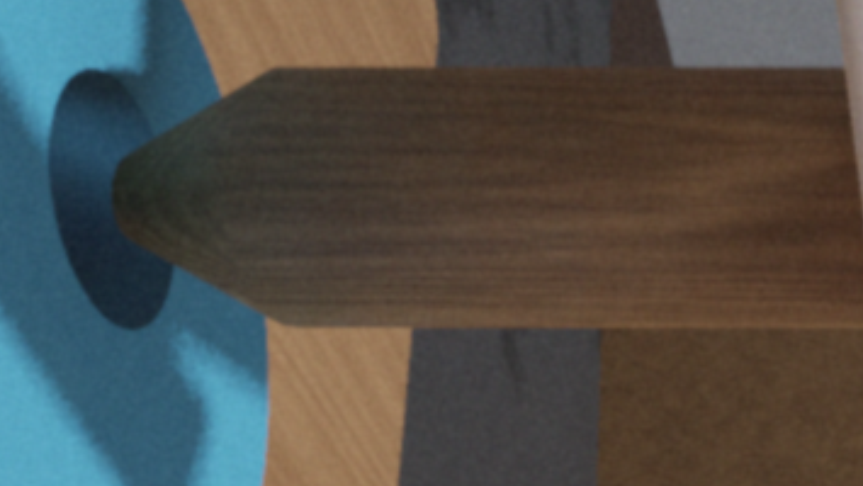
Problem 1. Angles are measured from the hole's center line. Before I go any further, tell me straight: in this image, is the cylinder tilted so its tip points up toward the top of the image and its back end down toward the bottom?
Yes

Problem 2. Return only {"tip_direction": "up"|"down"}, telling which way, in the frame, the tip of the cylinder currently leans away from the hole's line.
{"tip_direction": "up"}

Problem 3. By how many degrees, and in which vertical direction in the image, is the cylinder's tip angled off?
5.7° up

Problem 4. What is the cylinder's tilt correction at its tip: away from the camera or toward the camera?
The tip needs 5.9° toward the camera.
